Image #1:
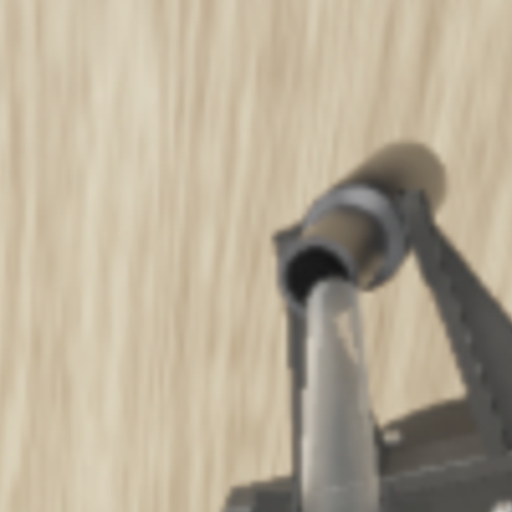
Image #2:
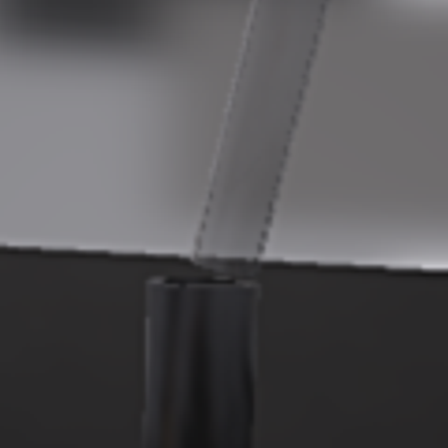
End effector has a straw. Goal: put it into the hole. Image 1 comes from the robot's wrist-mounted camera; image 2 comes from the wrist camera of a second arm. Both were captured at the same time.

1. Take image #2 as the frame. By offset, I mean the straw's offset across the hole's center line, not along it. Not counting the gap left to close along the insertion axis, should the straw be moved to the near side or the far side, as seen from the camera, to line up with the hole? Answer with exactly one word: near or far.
far

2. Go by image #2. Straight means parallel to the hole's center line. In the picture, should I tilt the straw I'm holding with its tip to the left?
No

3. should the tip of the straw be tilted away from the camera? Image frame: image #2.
no

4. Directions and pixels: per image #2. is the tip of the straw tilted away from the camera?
yes

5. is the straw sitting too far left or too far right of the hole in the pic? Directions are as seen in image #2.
too far right
